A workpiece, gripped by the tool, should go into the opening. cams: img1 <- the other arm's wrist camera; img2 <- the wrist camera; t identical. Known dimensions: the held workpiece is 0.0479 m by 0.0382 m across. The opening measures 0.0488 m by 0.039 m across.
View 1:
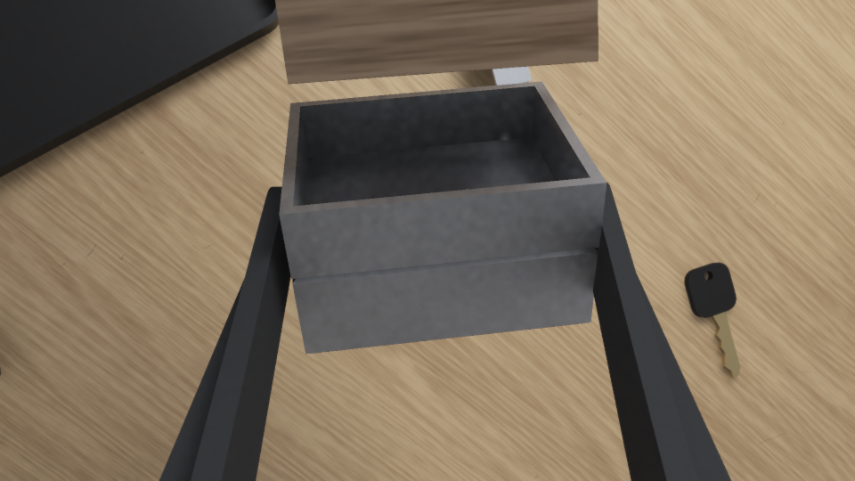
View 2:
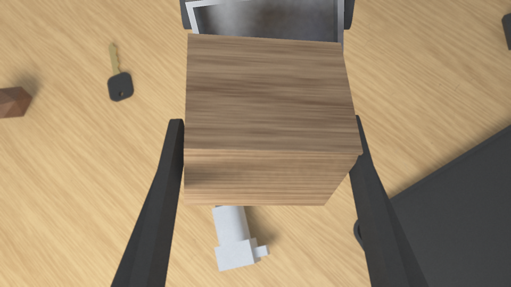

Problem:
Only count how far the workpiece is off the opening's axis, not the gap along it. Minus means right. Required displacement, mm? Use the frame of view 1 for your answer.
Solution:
4.8 mm
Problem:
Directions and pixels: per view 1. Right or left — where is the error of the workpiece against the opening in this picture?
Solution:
Right
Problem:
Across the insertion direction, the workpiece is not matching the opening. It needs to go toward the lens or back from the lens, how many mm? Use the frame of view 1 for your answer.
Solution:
Toward the lens, 2.5 mm.
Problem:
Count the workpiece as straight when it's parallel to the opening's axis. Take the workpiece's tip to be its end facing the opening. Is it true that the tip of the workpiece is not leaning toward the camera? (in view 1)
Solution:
No
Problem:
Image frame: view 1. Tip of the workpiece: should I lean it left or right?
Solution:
Left.
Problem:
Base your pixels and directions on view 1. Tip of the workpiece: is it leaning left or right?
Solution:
Right.
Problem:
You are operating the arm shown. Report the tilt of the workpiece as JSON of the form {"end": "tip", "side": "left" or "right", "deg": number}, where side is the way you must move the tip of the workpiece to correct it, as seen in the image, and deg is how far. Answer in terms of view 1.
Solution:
{"end": "tip", "side": "left", "deg": 3}
